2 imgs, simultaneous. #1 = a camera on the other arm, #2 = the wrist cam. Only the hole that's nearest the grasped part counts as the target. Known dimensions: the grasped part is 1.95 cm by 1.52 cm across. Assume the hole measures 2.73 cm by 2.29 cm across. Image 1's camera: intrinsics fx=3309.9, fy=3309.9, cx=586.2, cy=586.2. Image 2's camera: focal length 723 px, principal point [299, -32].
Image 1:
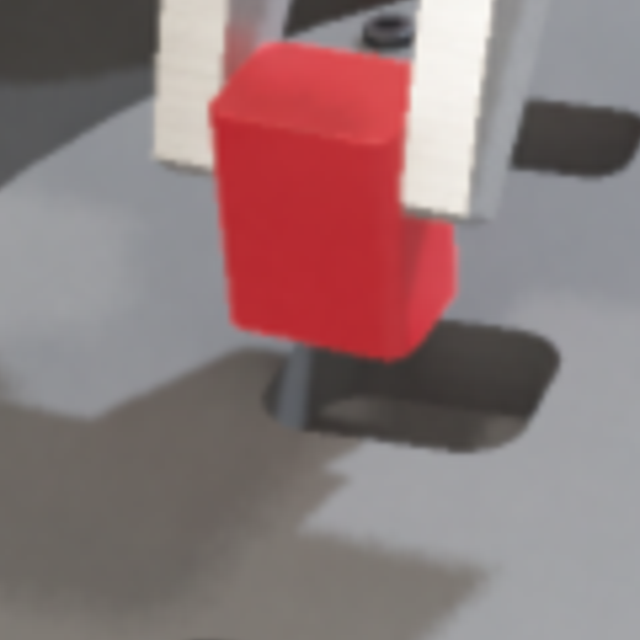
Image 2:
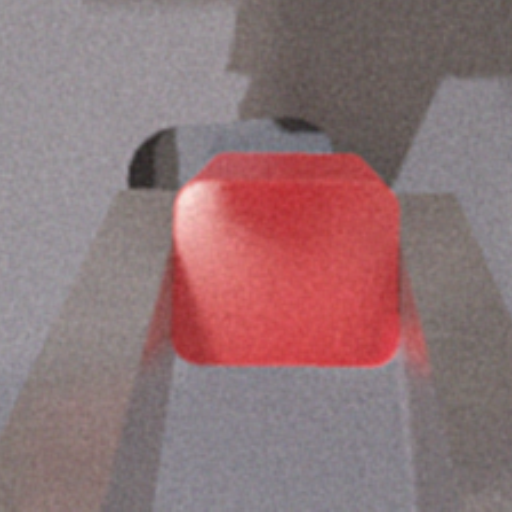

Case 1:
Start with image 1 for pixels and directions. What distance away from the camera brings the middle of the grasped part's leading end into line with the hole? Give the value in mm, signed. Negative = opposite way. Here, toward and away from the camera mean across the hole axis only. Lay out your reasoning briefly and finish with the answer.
Leading end at [344, 306], hole at [412, 378]
Gap along the axis ≈ 7.6 mm
Pushed straight in, it lands at [348, 370]
Its miss has a component of 12.0 px farther from the camera
Scale that way ≈ 5.44 px/mm
Offset = 12.0 / 5.44 = 2.2 mm
Answer: -2.2

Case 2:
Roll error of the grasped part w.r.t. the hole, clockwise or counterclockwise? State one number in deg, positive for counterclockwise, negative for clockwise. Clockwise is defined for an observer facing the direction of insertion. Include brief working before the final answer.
Across its leading end, its midline runs from [255, 288] to [434, 324]
Matched to the hole, that would run from [251, 293] to [438, 318]
So it's rolled about 6° clockwise
Answer: -6

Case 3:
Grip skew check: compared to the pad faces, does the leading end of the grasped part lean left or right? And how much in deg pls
0 degrees

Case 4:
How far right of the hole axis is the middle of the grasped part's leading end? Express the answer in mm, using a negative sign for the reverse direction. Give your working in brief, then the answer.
Leading end at [344, 306], hole at [412, 378]
Gap along the axis ≈ 7.6 mm
Pushed straight in, it lands at [348, 370]
Its miss has a component of 63.2 px left
Scale that way ≈ 10.04 px/mm
Offset = 63.2 / 10.04 = 6.3 mm
Answer: -6.3

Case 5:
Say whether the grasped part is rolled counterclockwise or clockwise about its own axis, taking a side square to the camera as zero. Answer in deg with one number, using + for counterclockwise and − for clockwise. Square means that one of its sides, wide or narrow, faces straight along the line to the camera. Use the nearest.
-27

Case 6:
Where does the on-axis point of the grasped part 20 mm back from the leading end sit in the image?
[329, 128]

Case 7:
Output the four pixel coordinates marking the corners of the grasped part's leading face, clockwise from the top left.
[288, 250], [465, 284], [402, 364], [221, 327]

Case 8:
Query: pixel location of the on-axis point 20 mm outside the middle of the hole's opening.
[402, 203]

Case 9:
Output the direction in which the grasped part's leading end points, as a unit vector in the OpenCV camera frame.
[0.02, 0.79, 0.61]

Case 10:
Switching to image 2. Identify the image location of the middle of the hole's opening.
[235, 212]

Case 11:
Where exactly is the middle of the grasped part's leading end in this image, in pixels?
[287, 218]

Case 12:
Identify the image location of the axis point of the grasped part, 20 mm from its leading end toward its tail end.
[286, 260]

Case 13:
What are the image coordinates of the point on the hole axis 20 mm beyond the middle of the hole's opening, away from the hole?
[221, 252]

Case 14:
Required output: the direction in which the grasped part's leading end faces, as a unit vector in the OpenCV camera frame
[-0.01, 0.15, 0.99]

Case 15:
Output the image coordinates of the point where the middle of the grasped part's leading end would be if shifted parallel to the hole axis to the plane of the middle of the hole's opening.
[287, 206]
